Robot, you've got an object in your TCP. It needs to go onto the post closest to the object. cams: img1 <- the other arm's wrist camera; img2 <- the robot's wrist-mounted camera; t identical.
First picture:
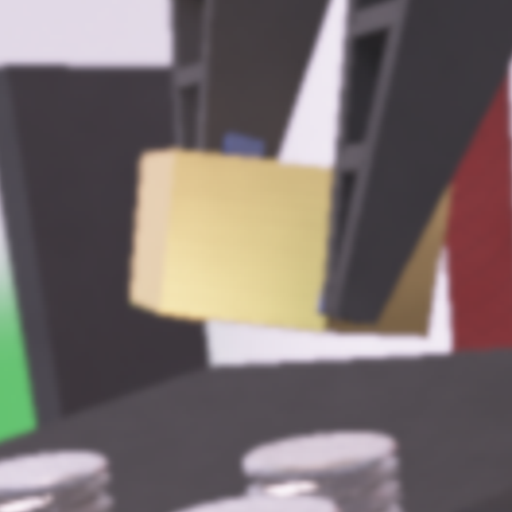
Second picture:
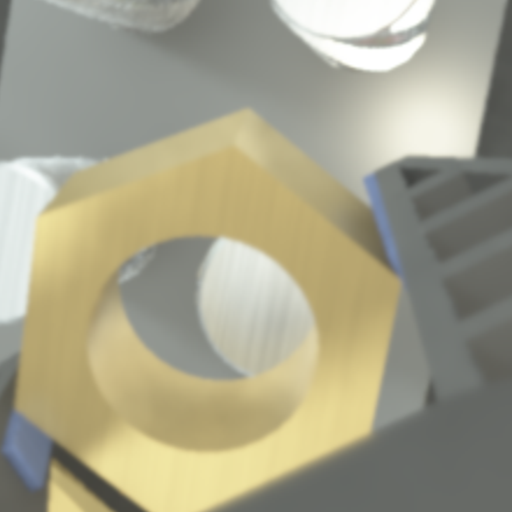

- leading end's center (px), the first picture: [276, 320]
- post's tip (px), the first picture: [319, 449]
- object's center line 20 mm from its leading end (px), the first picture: [293, 172]
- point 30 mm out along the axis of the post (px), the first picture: [298, 241]
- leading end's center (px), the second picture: [219, 286]
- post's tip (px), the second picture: [279, 300]
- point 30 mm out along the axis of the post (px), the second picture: [250, 330]
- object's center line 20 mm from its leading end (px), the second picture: [202, 345]
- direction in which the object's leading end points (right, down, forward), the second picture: [0.10, -0.31, 0.94]
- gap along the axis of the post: 19.9 mm
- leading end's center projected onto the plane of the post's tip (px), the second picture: [242, 271]
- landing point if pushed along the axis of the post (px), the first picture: [291, 458]

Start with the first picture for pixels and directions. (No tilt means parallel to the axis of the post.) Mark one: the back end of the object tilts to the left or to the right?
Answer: right

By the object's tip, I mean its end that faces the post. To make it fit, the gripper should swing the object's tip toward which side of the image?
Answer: Right

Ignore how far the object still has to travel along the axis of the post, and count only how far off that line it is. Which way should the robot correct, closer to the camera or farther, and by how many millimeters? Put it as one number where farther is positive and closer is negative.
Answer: +4.9 mm

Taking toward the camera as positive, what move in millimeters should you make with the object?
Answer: -4.9 mm

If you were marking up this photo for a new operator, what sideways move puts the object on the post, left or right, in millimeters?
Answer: Right, 4.2 mm

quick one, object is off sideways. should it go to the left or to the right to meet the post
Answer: to the right

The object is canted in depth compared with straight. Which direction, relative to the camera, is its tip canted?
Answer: Toward the camera

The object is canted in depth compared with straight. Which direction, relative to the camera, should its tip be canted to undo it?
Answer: Away from the camera
